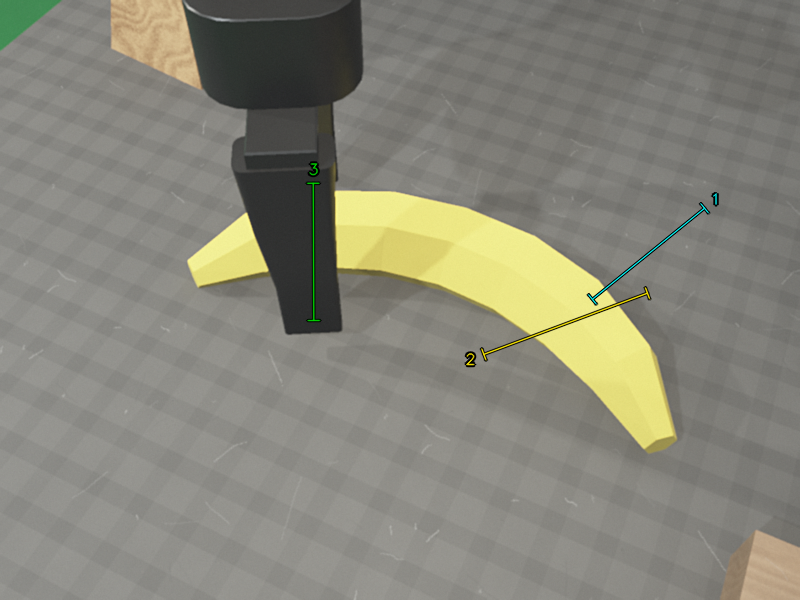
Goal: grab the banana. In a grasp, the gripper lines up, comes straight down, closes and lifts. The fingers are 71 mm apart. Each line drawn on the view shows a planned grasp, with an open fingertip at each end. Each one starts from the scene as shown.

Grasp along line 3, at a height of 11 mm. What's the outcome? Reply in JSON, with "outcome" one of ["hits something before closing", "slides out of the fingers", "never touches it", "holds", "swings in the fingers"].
{"outcome": "holds"}

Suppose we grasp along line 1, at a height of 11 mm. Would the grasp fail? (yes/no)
yes
